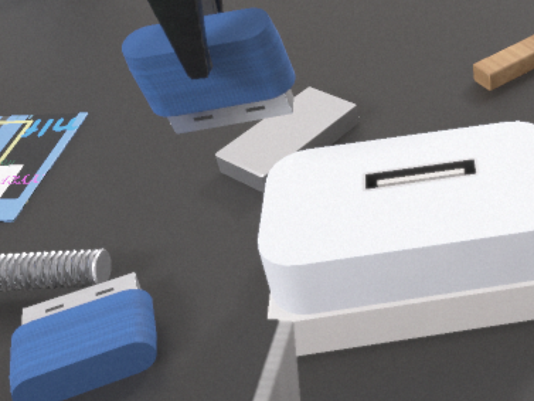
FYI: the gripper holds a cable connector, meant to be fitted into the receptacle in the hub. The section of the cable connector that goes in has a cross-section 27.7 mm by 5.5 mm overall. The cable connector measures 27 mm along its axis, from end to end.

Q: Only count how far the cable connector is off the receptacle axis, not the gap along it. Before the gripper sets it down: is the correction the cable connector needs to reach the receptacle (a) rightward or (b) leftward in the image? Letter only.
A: a
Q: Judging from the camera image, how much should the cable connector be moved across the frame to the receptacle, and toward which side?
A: 40.5 mm toward the right
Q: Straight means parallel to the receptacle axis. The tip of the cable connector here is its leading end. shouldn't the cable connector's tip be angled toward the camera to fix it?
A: yes
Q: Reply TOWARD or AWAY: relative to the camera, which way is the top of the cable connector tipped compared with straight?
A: TOWARD
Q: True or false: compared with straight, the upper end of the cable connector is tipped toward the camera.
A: True
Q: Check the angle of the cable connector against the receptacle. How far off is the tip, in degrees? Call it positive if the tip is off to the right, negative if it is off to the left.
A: +6°
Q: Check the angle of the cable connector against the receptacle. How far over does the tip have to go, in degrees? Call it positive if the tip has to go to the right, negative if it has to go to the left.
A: -6°
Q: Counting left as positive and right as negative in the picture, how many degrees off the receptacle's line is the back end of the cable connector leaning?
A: 6°
